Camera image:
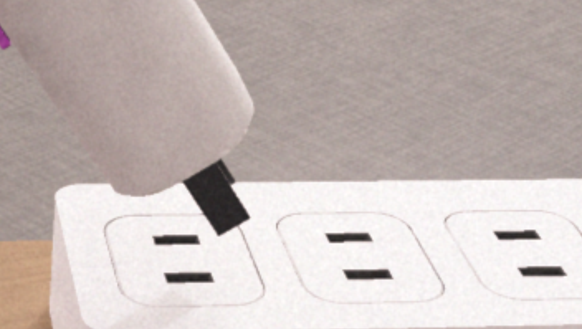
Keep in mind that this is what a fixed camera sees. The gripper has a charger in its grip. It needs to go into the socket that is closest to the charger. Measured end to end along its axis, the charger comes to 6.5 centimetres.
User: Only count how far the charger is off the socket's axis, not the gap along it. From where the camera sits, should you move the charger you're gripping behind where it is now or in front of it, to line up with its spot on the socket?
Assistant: Behind

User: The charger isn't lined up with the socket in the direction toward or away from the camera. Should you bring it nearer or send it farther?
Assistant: Farther

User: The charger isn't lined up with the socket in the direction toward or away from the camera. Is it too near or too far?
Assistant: Too near

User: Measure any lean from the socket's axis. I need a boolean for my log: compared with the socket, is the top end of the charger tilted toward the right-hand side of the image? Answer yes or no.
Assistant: no

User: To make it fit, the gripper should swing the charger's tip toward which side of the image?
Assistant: Left

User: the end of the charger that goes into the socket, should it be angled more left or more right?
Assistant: left

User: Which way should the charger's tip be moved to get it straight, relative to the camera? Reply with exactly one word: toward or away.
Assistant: toward

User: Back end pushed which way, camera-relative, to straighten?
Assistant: Away from the camera.

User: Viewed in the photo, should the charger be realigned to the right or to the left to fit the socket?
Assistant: Left

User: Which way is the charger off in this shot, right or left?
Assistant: It's off to the right.
